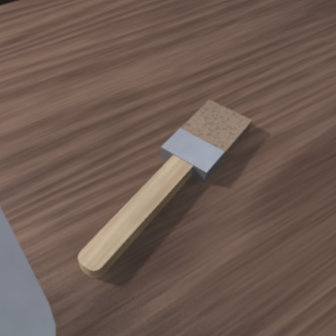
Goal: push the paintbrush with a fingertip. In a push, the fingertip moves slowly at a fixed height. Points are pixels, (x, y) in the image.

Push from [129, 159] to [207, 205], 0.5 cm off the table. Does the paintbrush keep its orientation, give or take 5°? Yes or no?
No
